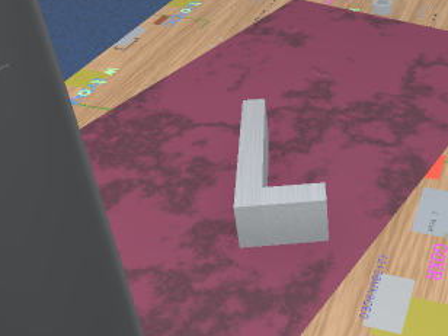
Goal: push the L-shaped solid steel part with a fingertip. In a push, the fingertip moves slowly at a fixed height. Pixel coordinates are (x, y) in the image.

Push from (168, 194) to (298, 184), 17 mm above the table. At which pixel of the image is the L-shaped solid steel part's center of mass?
(262, 176)

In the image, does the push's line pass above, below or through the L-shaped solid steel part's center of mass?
Below it

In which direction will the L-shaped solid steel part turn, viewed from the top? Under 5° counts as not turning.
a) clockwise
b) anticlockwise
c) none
b
